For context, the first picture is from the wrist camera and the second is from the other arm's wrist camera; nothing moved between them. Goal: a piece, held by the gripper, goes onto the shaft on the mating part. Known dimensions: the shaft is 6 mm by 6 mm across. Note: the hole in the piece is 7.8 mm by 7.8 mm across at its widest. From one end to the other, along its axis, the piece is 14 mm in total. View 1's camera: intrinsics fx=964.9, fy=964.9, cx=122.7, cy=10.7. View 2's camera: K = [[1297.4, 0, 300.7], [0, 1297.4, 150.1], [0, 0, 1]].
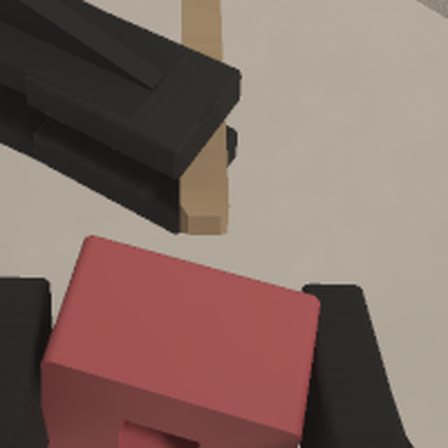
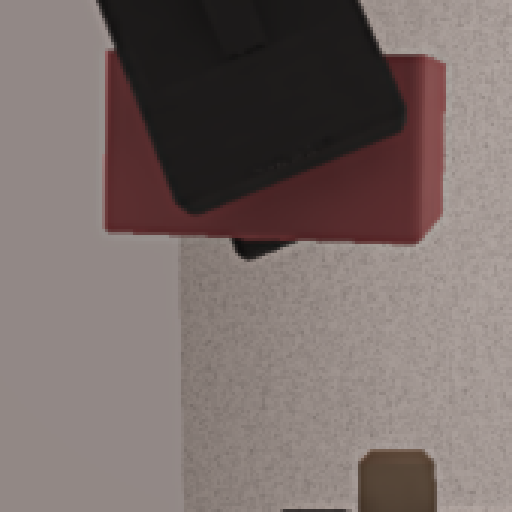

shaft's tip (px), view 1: (204, 225)
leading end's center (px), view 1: (188, 319)
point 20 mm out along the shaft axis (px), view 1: (207, 377)
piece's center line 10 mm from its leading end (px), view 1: (167, 409)
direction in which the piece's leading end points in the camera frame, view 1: [0.26, -0.69, 0.68]
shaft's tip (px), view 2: (396, 449)
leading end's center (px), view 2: (286, 224)
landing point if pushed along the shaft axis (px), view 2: (284, 449)
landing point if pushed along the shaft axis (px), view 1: (188, 182)

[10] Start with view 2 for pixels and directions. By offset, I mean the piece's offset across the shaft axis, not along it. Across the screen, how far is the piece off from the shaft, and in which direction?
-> 9.0 mm to the left

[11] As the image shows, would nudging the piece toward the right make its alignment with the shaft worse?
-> No

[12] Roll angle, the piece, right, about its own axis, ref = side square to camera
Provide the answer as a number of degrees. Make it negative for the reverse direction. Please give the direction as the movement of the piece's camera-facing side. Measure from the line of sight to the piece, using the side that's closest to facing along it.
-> -10.8

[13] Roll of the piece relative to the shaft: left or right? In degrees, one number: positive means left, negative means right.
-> 5.9

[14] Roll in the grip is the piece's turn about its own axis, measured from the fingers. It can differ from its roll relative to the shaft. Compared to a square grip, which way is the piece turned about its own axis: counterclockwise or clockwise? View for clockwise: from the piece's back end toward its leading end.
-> clockwise

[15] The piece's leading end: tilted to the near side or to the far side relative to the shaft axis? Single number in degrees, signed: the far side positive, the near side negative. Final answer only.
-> 12.8

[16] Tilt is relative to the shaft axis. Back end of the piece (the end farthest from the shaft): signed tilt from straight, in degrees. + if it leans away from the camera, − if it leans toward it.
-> -12.8°

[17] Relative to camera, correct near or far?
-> Far

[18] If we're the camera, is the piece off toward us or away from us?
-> toward us

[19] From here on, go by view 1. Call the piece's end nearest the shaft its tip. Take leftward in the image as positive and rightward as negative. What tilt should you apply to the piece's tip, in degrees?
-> 12.8°

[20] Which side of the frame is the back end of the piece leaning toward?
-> Left
